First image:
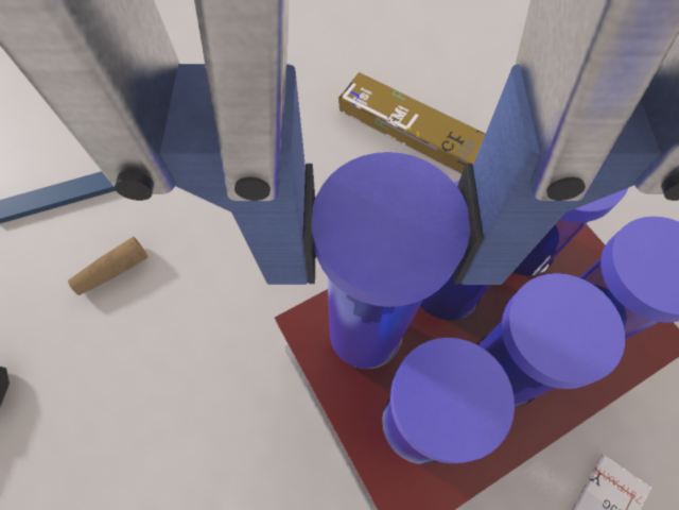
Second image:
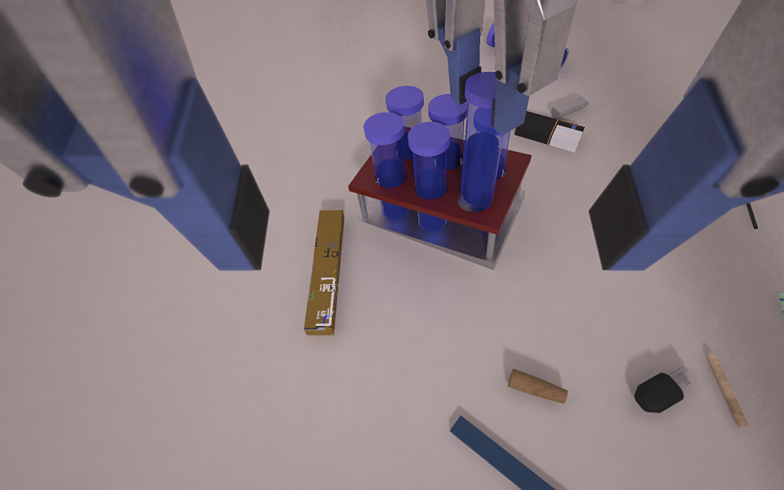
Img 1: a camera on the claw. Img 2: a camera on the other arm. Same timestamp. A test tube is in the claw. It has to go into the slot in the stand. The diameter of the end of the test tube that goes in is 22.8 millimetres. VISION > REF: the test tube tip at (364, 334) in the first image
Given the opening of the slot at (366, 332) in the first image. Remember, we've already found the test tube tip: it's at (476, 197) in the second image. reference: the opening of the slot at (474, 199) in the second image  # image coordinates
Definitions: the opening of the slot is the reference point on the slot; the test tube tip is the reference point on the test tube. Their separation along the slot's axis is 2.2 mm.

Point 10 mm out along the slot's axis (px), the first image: (368, 323)
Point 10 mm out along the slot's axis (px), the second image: (474, 189)
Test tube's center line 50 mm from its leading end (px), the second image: (483, 139)
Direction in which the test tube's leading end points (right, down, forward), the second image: [0.06, 0.64, 0.77]
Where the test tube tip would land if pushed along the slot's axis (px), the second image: (476, 199)
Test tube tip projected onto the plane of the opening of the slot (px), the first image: (363, 335)

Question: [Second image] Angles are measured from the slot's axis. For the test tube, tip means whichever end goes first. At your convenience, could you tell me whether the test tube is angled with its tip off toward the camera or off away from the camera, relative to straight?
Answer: Toward

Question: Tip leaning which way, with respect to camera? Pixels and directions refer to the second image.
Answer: Toward the camera.

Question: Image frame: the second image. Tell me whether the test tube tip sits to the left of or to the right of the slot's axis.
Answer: Right

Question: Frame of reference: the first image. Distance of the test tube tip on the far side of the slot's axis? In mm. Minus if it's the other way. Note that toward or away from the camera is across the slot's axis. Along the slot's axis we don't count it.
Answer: -1

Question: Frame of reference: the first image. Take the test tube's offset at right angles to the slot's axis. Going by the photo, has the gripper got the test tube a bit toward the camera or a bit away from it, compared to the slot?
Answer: A bit toward the camera, 1 mm.
